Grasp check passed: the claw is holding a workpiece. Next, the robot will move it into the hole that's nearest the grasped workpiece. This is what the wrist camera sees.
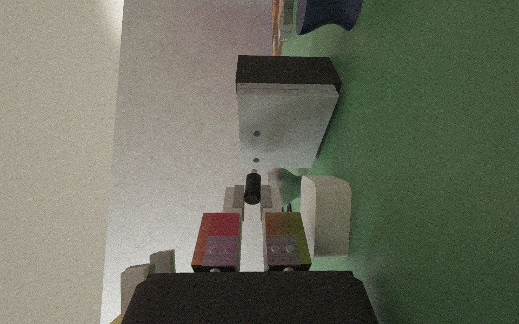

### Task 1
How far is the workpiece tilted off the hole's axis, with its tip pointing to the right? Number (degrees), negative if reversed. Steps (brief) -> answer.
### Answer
Tip at (254, 171)
20 mm back along its center line: (252, 189)
If it were straight, that would be at (254, 191)
The difference has a component of 1.3 px to the left
At about 1.25 px/mm, that's 1.3 / 1.25 = 1.0 mm
Its tail end leans asin(1.0 / 20) = 3° that way, so its tip points to the right
=> 3
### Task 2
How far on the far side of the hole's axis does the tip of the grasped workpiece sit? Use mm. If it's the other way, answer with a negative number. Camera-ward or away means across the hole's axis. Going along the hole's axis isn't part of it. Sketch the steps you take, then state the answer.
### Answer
Tip at (254, 171), hole at (256, 160)
Gap along the axis ≈ 10.6 mm
Pushed straight in, it lands at (254, 161)
Its miss has a component of 1.2 px further from the camera
Scale that way ≈ 0.7 px/mm
Offset = 1.2 / 0.7 = 1.7 mm
=> 1.7
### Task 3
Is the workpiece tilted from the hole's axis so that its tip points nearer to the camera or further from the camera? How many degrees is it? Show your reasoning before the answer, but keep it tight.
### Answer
Tip at (254, 171)
20 mm back along its center line: (252, 189)
If it were straight, that would be at (254, 191)
The difference has a component of 1.3 px nearer to the camera
At about 0.64 px/mm, that's 1.3 / 0.64 = 2.0 mm
Its tail end leans asin(2.0 / 20) = 6° that way, so its tip points further from the camera
=> further, 6°
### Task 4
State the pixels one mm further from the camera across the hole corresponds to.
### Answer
0.7
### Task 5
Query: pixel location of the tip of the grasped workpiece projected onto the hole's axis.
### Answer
(256, 169)
